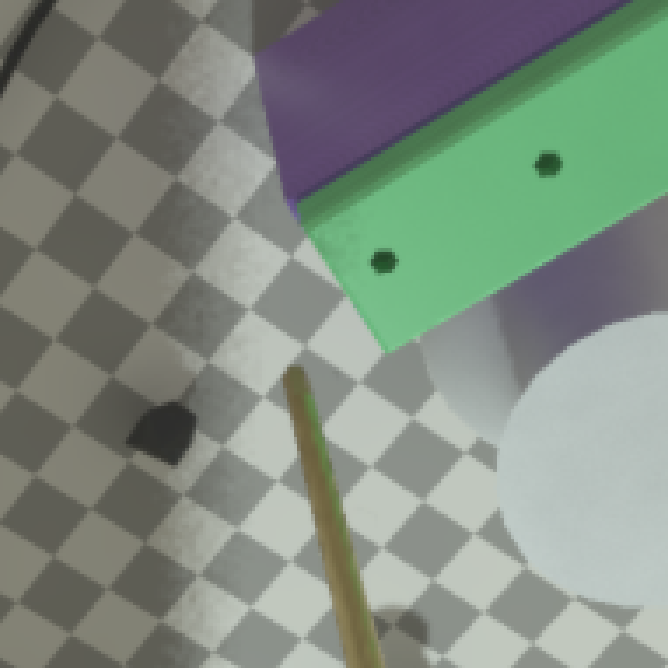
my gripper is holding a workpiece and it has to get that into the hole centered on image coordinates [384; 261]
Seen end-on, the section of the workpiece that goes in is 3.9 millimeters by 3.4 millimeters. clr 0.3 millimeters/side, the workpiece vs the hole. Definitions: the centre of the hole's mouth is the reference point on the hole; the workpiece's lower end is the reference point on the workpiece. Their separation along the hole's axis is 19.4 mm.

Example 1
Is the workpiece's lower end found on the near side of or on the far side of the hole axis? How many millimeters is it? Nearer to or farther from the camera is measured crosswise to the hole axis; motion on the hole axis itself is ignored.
6 mm to the far side

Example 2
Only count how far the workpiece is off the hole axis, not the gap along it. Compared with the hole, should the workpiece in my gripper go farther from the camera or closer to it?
It should go closer to the camera.

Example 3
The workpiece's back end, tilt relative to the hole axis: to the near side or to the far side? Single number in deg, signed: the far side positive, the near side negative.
-0.7

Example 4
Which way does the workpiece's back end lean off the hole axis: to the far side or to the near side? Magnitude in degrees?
0.7° to the near side

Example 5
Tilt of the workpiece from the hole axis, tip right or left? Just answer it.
left

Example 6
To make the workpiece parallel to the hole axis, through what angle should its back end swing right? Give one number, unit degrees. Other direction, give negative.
-1.5

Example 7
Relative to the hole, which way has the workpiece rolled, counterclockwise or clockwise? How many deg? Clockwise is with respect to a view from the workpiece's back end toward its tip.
Hard to tell from this view: probably between 11.0° clockwise and 25.0° counterclockwise. A closer look or another angle would help.
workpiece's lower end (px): (294, 375)
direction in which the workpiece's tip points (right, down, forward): [-0.04, -0.32, 0.95]
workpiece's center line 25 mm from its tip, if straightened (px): (310, 459)
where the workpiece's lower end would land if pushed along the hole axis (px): (284, 321)
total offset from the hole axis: 18 mm
